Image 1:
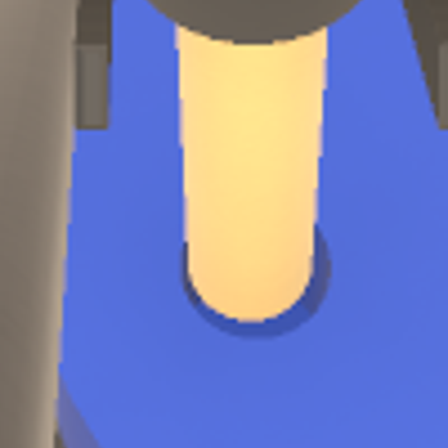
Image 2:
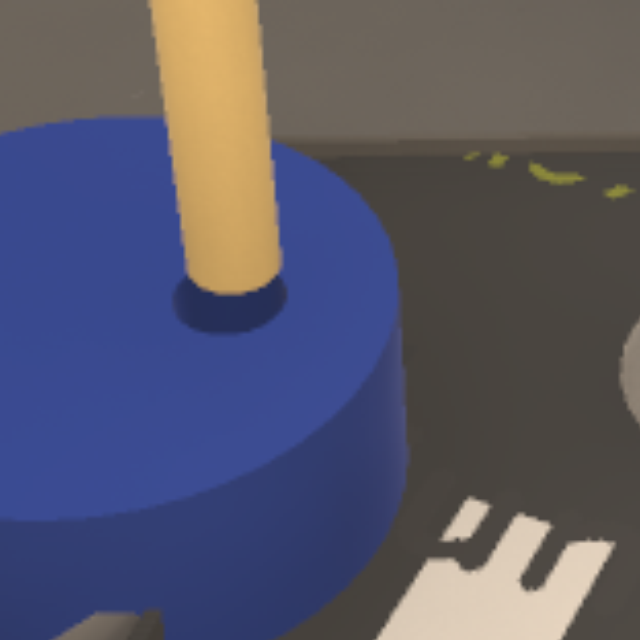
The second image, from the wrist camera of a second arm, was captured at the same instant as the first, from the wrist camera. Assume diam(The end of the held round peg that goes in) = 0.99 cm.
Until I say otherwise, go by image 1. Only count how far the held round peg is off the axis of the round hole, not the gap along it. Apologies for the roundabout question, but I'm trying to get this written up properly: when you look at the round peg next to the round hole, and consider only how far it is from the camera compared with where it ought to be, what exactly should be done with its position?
Move it farther from the camera
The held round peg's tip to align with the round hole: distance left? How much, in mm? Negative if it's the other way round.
0
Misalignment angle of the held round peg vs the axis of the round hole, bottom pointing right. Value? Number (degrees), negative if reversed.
0.9
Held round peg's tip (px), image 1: [249, 261]
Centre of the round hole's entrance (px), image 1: [255, 266]
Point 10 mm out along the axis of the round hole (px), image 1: [258, 223]
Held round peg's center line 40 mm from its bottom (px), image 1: [252, 59]
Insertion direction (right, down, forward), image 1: [0.02, 0.48, 0.88]
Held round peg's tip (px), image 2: [234, 263]
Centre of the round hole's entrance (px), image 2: [229, 297]
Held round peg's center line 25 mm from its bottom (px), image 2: [210, 57]
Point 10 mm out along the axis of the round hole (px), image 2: [219, 221]
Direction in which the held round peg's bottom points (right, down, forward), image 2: [0.01, 0.67, 0.74]
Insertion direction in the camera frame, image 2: [0.02, 0.67, 0.74]
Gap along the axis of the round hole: 4 mm
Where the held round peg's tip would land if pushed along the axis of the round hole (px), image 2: [237, 292]
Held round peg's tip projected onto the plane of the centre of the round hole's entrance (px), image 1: [248, 277]
